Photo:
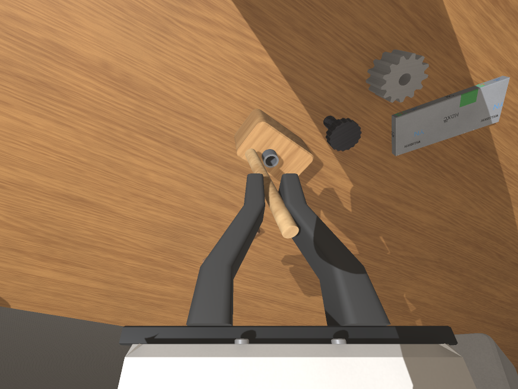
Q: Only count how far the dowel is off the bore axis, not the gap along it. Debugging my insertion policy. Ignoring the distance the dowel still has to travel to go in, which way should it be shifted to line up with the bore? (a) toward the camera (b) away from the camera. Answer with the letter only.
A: b

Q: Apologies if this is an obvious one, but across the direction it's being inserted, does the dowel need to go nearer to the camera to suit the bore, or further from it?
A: further

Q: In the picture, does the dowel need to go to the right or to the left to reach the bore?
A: It needs to go to the right.

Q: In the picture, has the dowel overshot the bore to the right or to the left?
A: It has overshot to the left.

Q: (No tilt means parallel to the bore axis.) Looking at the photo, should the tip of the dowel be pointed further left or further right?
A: It should be pointed further right.
